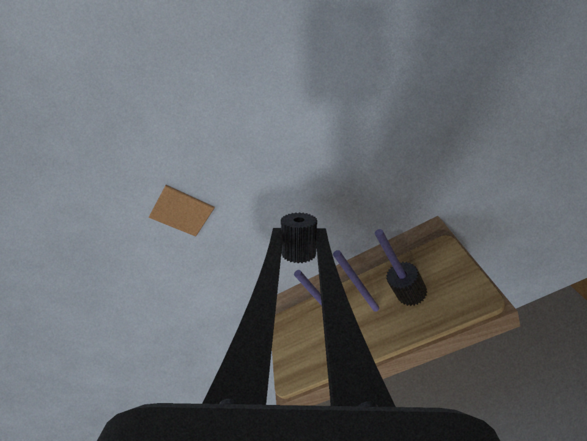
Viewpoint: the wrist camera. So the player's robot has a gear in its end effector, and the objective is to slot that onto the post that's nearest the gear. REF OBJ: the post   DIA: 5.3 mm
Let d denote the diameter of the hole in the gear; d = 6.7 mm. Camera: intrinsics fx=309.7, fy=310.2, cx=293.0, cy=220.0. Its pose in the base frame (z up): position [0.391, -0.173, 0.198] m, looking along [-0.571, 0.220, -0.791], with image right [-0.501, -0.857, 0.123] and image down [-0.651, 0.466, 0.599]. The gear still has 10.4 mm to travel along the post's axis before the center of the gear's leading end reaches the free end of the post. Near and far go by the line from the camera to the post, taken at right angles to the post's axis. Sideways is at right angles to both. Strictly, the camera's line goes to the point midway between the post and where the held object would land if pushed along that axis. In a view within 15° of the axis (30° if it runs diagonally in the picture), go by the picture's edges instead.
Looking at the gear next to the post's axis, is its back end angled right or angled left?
Right

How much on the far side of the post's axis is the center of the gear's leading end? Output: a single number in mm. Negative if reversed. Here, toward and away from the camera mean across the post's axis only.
1

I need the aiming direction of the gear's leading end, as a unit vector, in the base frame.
[-0.84, 0.51, 0.20]

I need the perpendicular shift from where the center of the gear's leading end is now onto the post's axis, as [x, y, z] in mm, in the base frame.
[0.0, 7.6, 4.3]

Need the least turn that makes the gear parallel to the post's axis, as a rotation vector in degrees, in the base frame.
[0, -12, 31]

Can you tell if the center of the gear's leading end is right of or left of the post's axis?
Right

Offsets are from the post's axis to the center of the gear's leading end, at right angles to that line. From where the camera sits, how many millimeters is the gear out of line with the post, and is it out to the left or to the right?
9 mm, to the right

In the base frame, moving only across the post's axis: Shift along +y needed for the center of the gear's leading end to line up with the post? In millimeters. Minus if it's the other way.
8

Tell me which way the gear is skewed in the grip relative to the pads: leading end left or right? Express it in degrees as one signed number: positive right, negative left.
0

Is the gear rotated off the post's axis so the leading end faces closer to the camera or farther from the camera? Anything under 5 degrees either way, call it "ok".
ok

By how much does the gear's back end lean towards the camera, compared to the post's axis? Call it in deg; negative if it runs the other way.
0
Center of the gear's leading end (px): (298, 253)
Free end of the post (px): (297, 273)
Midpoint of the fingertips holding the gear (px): (299, 231)
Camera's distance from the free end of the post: 20.2 cm
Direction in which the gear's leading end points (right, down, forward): [0.00, 0.90, 0.43]
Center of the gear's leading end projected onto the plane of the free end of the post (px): (306, 263)
